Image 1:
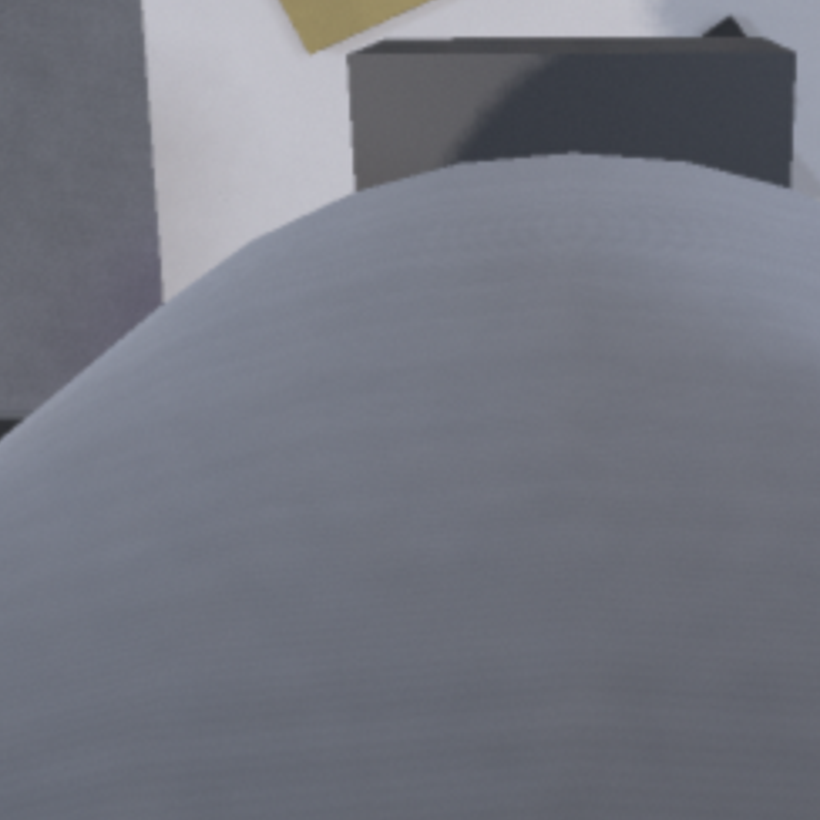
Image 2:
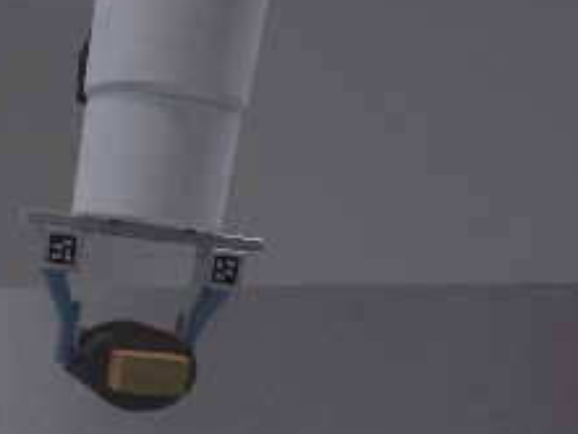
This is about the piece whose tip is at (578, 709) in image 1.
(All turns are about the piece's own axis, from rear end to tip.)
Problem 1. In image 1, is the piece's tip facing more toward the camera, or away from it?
away
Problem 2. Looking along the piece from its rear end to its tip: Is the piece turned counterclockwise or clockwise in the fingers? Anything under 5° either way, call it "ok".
ok
